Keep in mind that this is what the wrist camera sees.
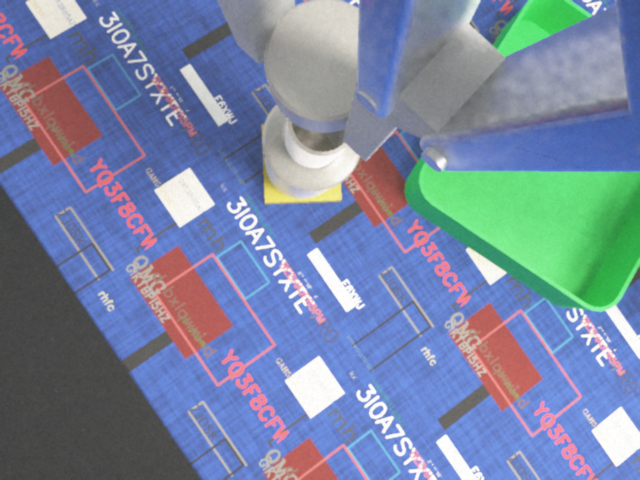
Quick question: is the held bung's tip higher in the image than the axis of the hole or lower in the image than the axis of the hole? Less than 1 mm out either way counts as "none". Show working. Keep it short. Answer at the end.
Tip at (323, 104), hole at (322, 120)
Gap along the axis ≈ 15.9 mm
Pushed straight in, it lands at (319, 114)
Its miss has a component of 6.3 px up in the image
Scale that way ≈ 2.62 px/mm
Offset = 6.3 / 2.62 = 2.4 mm
Final answer: higher
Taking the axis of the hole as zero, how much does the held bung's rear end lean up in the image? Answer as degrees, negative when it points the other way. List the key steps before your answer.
Tip at (323, 104)
30 mm back along its center line: (324, 73)
If it were straight, that would be at (335, 78)
The difference has a component of 4.9 px up in the image
At about 3.55 px/mm, that's 4.9 / 3.55 = 1.4 mm
Its rear end leans asin(1.4 / 30) = 3° that way, so its tip points down in the image
Final answer: +3
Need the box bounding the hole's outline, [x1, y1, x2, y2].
[291, 89, 352, 151]
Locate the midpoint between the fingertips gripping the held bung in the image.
(320, 81)
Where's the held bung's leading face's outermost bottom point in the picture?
(323, 130)
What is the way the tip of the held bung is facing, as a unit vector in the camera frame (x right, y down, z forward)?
[0.00, 0.00, 1.00]
